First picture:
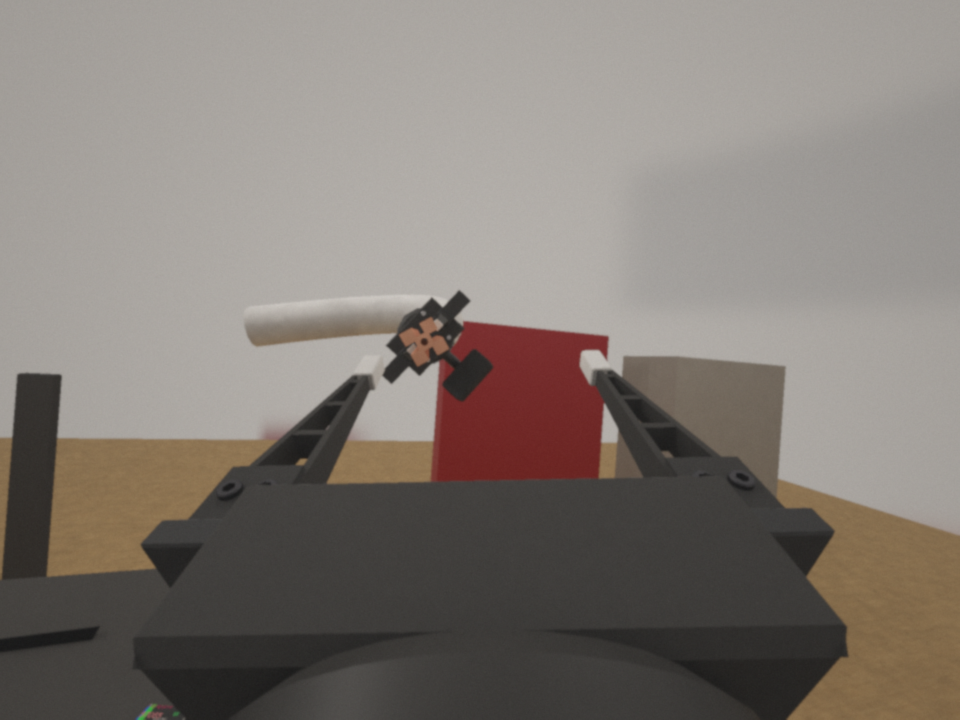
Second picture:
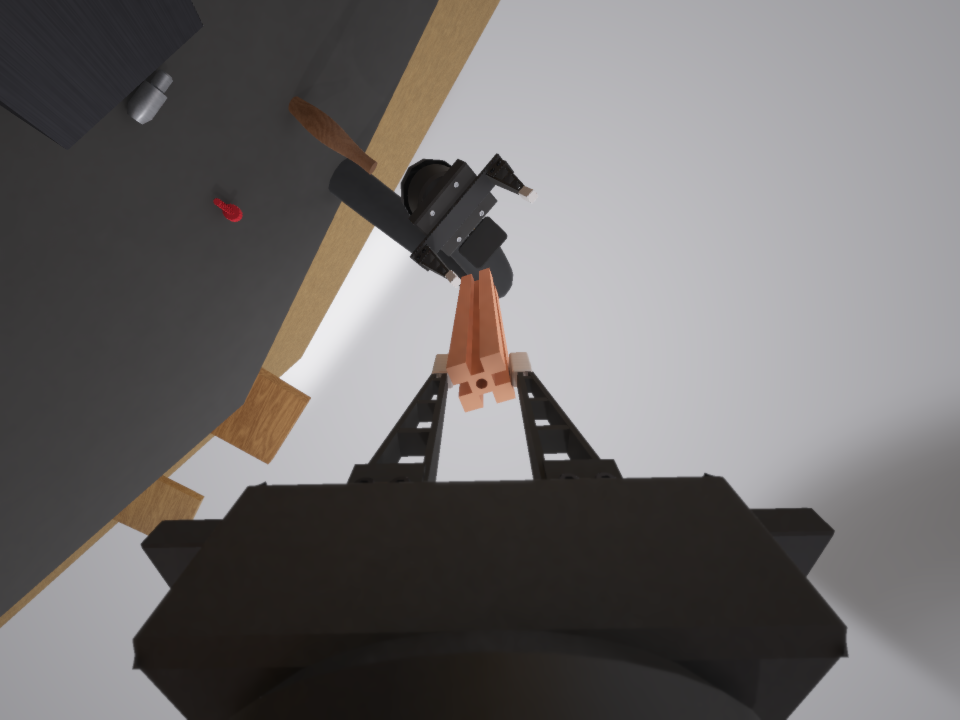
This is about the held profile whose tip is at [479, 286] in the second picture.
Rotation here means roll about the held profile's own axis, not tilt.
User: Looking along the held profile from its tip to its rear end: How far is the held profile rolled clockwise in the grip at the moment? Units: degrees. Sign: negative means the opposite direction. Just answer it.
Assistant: +17
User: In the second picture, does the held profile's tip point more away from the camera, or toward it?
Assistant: away
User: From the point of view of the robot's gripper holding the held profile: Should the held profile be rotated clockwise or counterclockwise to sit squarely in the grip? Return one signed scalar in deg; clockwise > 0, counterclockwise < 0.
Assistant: +17
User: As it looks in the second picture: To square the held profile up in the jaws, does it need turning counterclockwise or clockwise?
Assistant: clockwise
